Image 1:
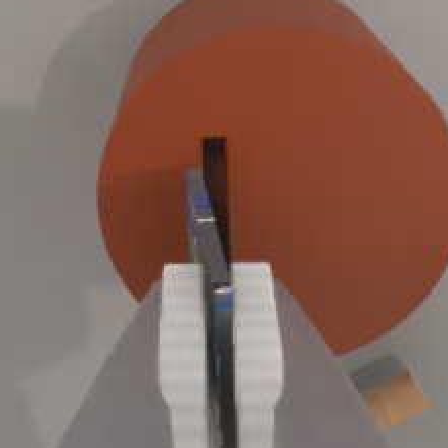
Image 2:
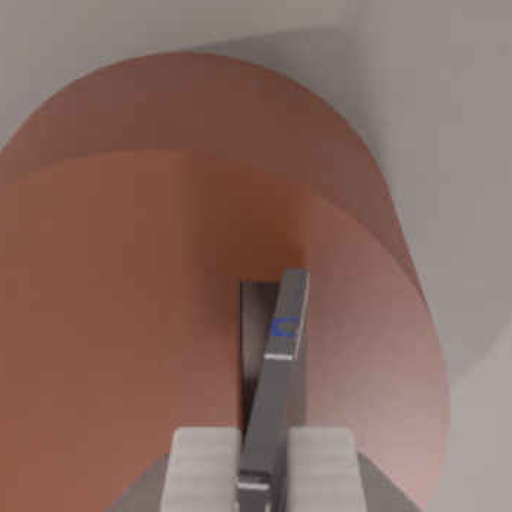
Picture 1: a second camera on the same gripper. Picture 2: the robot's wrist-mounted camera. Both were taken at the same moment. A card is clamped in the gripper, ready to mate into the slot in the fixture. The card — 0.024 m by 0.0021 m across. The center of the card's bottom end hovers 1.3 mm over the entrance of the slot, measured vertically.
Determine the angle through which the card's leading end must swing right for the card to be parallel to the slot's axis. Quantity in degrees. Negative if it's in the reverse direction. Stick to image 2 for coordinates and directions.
-7

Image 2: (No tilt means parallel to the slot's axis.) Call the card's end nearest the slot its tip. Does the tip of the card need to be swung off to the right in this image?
No.

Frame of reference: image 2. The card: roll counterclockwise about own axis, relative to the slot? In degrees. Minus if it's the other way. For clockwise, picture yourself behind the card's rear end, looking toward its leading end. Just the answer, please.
0

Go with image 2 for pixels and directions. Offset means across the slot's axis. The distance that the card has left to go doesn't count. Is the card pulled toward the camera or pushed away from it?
pulled

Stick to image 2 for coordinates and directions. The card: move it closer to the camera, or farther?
Farther

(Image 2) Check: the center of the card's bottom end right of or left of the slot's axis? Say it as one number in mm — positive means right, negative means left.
+3
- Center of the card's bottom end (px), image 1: [195, 240]
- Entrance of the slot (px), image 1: [216, 217]
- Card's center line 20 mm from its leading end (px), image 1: [212, 320]
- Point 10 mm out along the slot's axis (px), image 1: [217, 252]
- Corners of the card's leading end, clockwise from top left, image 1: [185, 168], [199, 167], [205, 310], [192, 311]
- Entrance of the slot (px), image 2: [260, 404]
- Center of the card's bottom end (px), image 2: [295, 383]
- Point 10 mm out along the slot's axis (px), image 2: [259, 466]
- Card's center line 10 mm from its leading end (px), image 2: [285, 445]
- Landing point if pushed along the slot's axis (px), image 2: [295, 376]
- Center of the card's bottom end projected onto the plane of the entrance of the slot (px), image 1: [195, 236]

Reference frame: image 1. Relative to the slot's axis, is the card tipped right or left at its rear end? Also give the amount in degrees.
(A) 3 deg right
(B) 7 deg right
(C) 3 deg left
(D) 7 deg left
B

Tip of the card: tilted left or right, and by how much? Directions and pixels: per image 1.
Left by 7°
